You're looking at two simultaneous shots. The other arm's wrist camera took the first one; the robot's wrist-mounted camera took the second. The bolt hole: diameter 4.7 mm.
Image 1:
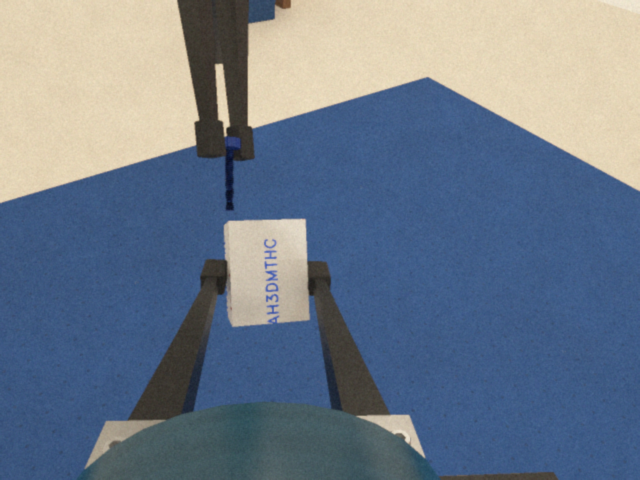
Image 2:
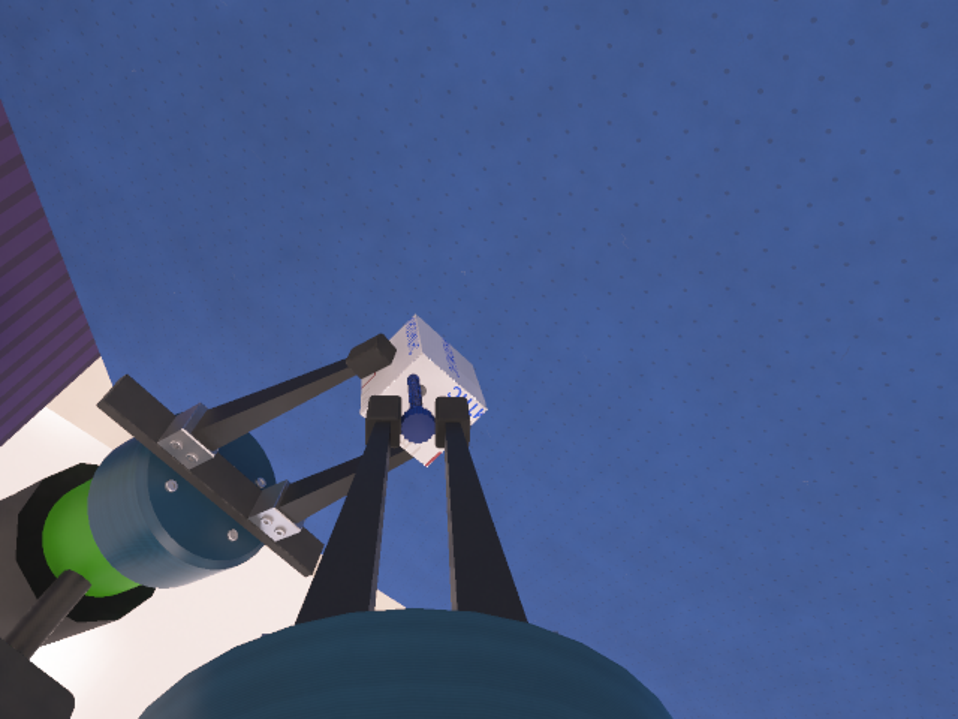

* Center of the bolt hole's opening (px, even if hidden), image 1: (245, 223)
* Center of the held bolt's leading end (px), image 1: (229, 211)
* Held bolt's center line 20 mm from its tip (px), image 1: (229, 164)
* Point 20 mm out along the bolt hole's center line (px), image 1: (243, 176)
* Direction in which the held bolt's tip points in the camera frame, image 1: [0.01, 1.00, 0.02]
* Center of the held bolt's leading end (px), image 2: (413, 379)
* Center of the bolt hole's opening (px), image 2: (419, 391)
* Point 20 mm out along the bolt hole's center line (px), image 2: (423, 418)
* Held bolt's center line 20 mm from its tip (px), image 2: (416, 409)
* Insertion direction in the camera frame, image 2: [-0.14, -0.37, 0.92]
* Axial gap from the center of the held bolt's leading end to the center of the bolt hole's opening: 5.6 mm
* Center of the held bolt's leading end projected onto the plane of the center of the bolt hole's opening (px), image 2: (412, 372)
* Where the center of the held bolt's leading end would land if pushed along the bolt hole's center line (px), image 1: (230, 223)
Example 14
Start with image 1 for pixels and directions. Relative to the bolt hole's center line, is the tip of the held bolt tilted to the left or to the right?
Left
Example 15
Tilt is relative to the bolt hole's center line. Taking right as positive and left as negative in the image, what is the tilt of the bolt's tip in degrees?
-2°
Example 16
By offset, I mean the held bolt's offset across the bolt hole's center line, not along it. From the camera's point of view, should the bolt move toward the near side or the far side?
Toward the near side.
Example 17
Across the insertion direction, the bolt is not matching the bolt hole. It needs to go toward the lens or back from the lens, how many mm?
Toward the lens, 2.6 mm.
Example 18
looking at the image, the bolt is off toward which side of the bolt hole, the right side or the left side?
the left side
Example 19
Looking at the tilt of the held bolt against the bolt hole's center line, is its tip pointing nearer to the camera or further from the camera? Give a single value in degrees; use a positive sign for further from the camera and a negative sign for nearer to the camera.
2
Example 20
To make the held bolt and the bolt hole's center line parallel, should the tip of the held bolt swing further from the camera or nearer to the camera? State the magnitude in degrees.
2° nearer
